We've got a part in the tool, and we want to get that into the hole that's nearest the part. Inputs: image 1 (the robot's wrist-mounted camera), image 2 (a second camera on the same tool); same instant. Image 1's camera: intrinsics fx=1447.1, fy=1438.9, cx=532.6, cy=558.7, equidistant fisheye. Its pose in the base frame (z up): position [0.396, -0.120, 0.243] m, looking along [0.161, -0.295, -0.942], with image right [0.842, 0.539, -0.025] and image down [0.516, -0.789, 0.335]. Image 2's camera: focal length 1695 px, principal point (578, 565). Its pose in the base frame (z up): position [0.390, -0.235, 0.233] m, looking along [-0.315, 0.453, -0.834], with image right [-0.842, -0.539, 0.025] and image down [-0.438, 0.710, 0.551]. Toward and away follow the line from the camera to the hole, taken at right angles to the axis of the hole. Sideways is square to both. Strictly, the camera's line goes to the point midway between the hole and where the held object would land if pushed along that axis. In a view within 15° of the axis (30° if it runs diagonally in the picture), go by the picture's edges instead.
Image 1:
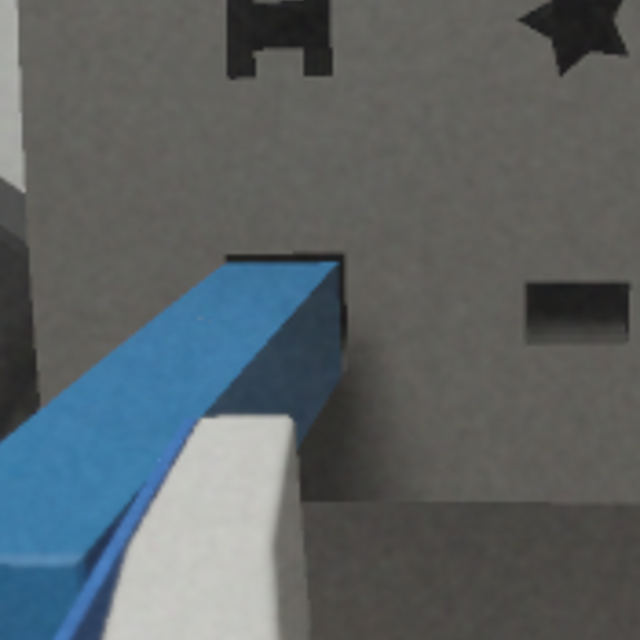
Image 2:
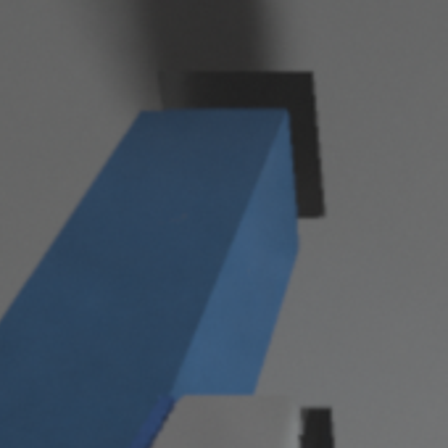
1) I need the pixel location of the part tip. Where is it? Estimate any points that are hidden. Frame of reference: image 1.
(283, 319)
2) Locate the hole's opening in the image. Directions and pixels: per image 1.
(286, 314)
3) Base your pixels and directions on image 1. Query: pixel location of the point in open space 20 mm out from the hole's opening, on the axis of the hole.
(253, 343)
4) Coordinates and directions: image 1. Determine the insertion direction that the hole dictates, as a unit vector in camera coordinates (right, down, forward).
[0.03, -0.33, 0.94]
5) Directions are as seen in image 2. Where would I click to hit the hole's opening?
(243, 146)
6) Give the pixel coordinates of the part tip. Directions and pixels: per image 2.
(222, 179)
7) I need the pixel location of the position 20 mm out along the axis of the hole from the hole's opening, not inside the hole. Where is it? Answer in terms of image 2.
(214, 219)
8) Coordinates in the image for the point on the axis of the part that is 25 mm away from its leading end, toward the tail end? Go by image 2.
(180, 269)
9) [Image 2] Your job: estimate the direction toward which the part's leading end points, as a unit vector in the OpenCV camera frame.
[-0.03, -0.52, 0.86]
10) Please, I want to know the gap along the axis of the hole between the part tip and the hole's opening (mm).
7.7 mm
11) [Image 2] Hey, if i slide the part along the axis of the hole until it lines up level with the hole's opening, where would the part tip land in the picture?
(233, 152)
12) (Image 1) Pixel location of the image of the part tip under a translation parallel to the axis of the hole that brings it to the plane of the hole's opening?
(294, 308)
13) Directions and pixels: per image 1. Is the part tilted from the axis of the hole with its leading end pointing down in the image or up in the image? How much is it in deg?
Up, 2°
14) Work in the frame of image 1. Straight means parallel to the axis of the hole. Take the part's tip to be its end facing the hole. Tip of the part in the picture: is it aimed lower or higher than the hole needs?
higher
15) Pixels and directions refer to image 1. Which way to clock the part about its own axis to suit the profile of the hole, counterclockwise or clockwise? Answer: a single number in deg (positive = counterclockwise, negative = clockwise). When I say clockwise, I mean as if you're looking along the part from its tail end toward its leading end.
0
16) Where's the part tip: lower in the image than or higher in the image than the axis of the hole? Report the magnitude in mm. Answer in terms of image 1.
Higher, 0.7 mm
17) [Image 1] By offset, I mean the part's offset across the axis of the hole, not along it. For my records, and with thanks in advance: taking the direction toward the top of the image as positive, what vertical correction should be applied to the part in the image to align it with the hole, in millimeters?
-0.7 mm
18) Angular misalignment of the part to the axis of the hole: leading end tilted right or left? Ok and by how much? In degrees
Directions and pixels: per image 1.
0°
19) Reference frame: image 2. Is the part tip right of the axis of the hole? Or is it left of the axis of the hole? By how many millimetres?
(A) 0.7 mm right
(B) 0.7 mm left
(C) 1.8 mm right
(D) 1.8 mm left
B
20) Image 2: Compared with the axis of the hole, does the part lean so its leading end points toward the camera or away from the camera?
Away
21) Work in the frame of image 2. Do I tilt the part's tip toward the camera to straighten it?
Yes.
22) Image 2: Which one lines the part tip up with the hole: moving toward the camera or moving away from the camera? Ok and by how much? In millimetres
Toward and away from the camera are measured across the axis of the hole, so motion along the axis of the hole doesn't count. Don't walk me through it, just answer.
Toward, 1.1 mm
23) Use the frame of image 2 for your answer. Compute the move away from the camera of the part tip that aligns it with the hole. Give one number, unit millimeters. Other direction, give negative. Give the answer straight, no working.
-1.1
